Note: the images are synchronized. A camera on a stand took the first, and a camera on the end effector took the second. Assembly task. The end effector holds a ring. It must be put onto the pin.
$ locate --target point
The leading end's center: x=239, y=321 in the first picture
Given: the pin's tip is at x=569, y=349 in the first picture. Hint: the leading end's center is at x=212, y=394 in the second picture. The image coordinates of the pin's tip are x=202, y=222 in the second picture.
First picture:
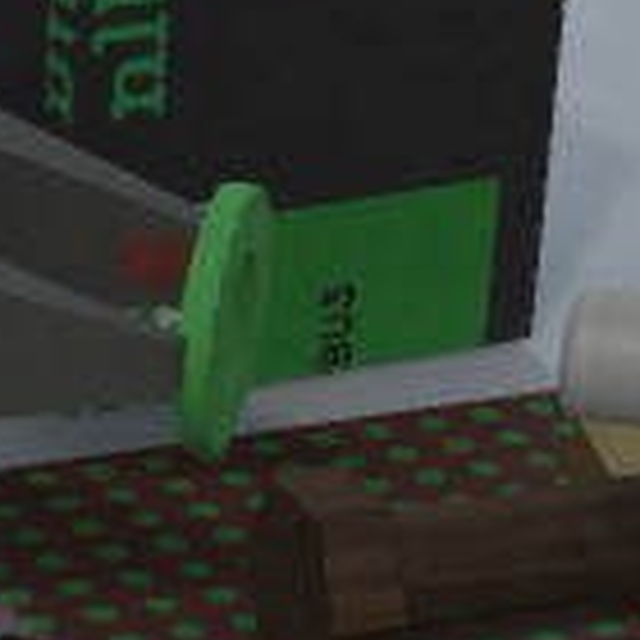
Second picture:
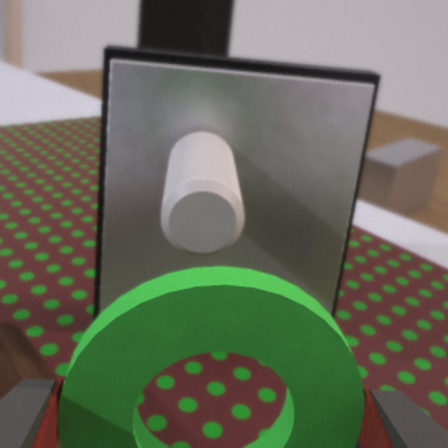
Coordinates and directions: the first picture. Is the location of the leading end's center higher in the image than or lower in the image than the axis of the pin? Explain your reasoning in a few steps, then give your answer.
Leading end at x=239, y=321, pin at x=569, y=349
Gap along the axis ≈ 49.9 mm
Pushed straight on, it lands at x=566, y=364
Its miss has a component of 14.9 px down in the image
Scale that way ≈ 6.96 px/mm
Offset = 14.9 / 6.96 = 2.1 mm
=> lower

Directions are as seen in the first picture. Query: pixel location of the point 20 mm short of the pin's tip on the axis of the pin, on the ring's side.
x=436, y=332

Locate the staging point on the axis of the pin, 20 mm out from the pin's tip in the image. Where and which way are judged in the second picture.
x=203, y=268

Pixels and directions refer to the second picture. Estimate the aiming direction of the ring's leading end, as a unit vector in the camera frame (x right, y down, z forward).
[-0.08, -0.27, 0.96]

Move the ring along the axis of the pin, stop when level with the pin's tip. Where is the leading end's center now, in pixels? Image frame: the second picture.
x=206, y=230
